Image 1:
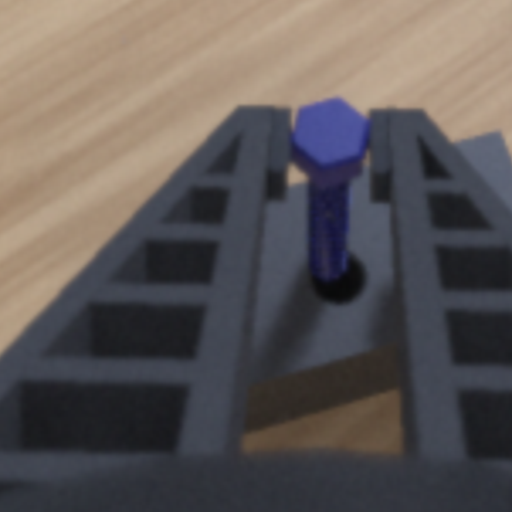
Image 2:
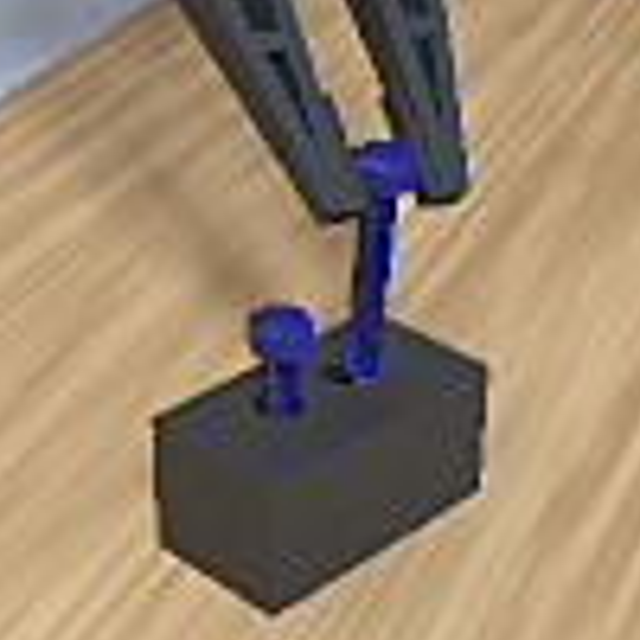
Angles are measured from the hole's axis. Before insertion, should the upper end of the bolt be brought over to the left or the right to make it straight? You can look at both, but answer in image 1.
right
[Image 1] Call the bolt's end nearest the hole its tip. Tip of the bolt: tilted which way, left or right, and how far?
4° to the right
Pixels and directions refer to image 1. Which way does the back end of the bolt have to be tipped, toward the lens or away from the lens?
Toward the lens
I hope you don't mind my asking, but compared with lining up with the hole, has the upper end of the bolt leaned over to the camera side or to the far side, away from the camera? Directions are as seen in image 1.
Far side
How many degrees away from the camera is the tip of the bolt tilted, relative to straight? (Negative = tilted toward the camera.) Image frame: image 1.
-2°
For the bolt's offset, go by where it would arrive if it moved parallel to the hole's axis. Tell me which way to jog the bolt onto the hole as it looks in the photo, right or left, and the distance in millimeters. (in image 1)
Right, 2 millimeters
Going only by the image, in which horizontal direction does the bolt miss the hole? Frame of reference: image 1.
Leftward
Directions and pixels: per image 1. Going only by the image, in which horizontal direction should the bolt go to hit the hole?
Rightward
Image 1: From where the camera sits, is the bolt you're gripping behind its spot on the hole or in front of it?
Behind
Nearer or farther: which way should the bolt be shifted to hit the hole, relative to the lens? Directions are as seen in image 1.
Nearer
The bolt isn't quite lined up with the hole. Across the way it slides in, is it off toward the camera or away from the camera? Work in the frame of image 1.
away
